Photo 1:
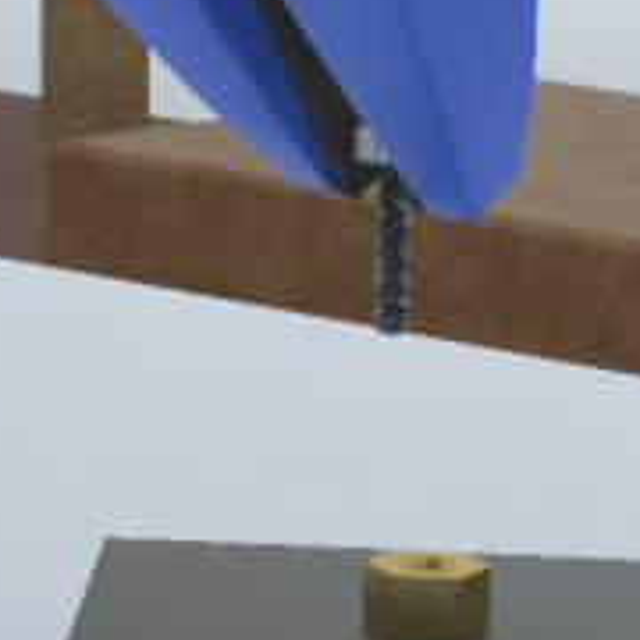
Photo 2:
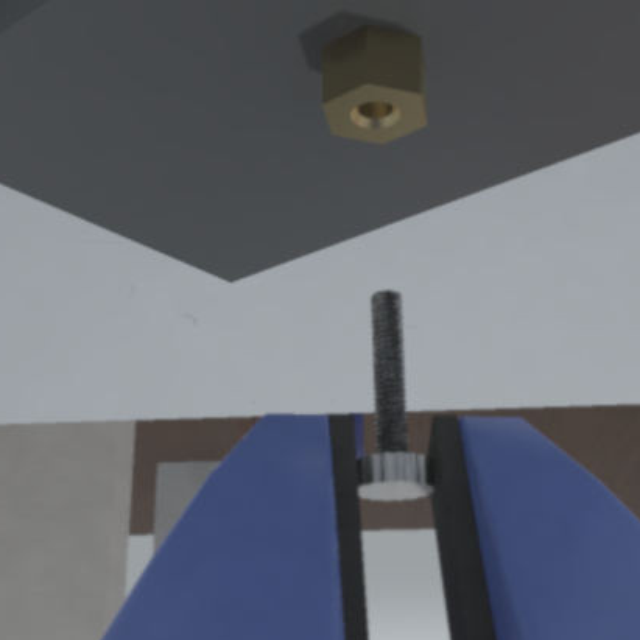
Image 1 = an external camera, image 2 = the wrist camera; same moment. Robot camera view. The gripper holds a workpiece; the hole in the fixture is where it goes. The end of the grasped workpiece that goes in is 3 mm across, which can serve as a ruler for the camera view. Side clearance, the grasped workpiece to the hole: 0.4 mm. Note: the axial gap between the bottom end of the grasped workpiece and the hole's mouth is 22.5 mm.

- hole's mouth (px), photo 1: [428, 563]
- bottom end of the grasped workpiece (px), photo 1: [391, 332]
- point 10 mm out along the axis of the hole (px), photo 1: [431, 459]
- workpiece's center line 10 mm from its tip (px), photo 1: [393, 223]
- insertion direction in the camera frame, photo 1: [-0.09, 0.96, 0.27]
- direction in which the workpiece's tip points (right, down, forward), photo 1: [-0.07, 0.96, 0.27]
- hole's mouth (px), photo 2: [375, 115]
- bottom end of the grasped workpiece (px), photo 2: [386, 295]
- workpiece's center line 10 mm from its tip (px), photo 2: [390, 398]
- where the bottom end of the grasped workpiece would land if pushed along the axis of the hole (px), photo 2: [382, 85]
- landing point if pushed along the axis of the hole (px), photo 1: [384, 572]
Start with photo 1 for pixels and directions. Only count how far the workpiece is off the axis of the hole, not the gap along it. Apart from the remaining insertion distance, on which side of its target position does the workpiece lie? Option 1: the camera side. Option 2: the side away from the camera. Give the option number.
1
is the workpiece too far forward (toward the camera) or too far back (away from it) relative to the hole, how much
too far forward, 4 mm
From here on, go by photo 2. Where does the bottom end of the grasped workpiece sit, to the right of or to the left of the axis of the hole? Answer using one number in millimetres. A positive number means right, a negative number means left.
1
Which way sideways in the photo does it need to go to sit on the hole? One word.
left
